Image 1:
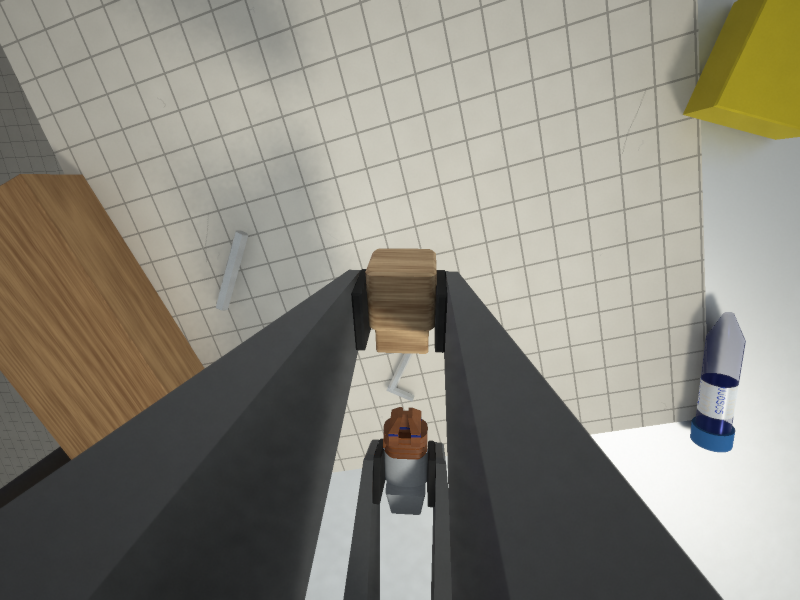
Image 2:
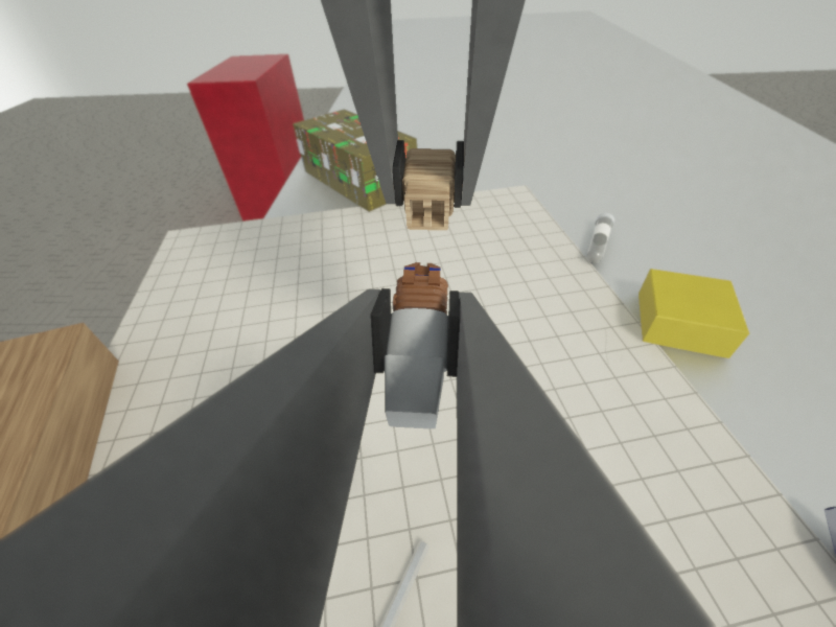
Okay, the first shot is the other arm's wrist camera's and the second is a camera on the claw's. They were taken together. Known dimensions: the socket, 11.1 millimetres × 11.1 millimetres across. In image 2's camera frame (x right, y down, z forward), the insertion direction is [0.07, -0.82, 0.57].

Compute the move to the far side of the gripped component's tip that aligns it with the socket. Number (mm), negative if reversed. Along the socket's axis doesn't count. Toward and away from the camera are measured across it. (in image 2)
+3
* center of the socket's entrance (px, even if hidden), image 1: (403, 338)
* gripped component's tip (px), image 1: (405, 412)
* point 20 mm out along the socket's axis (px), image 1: (404, 391)
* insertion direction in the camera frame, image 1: [-0.01, -0.88, -0.48]
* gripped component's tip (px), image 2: (423, 267)
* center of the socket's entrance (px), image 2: (427, 214)
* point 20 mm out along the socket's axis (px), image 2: (423, 259)
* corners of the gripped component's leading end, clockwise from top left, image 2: (415, 262), (431, 262), (431, 273), (416, 272)
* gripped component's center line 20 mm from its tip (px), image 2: (418, 327)
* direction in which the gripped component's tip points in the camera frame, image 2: [0.07, -0.82, 0.57]
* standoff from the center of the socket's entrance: 26 mm
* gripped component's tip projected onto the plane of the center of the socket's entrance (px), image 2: (428, 207)
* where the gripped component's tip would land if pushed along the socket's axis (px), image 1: (404, 344)
